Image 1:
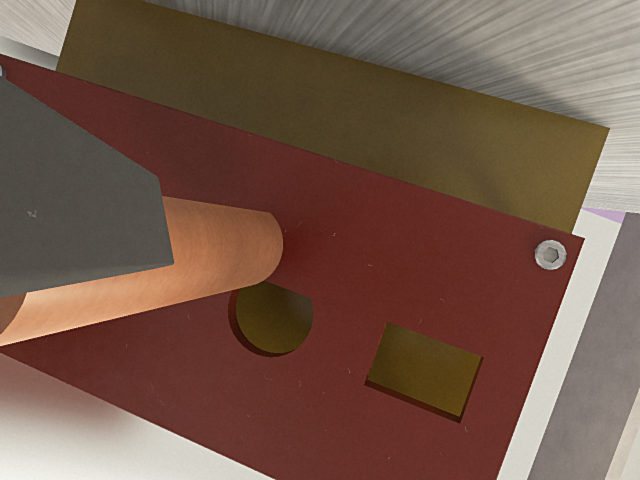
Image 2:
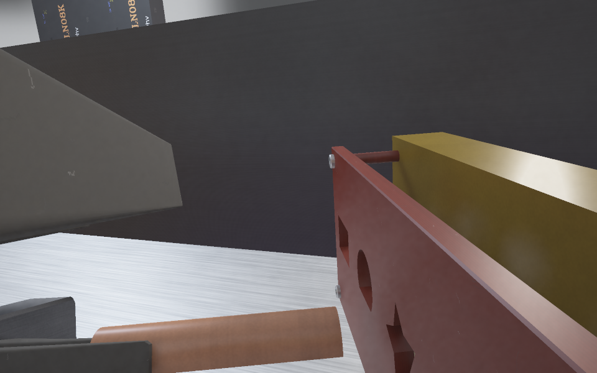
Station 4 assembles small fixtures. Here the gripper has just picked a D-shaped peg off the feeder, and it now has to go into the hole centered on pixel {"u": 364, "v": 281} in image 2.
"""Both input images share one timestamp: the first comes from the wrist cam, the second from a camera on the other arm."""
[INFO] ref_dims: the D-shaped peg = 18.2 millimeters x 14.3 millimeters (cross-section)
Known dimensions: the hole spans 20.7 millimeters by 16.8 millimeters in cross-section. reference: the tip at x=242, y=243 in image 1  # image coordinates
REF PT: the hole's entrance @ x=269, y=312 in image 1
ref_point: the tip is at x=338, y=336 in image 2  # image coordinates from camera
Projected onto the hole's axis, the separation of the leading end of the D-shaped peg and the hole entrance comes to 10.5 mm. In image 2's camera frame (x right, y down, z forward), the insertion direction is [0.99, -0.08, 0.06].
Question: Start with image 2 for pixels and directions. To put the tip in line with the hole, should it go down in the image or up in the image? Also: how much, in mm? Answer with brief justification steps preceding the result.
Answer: Tip at x=338, y=336, hole at x=364, y=281
Gap along the axis ≈ 10.5 mm
Pushed straight in, it lands at x=371, y=332
Its miss has a component of 52.1 px down in the image
Scale that way ≈ 3.27 px/mm
Offset = 52.1 / 3.27 = 15.9 mm
Answer: Up, 15.9 mm
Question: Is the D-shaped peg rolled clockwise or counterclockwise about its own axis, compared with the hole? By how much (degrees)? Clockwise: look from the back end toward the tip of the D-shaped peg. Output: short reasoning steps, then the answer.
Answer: Across its tip, its midline runs from x=335, y=312 to x=340, y=360
Matched to the hole, that would run from x=337, y=316 to x=339, y=355
So it's rolled about 31° counterclockwise
Answer: Counterclockwise, 31°
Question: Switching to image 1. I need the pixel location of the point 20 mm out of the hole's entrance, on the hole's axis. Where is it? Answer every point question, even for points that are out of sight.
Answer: x=238, y=324
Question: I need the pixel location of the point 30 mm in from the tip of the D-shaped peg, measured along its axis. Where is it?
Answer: x=176, y=245
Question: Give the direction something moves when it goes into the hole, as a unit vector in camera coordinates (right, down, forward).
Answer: [0.22, 0.01, 0.97]
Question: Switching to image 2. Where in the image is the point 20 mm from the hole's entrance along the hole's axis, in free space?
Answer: x=303, y=287
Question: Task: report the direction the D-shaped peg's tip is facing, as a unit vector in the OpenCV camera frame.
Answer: [1.00, -0.07, 0.05]
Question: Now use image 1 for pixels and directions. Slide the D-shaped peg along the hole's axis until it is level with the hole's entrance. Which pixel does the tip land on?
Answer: x=258, y=244
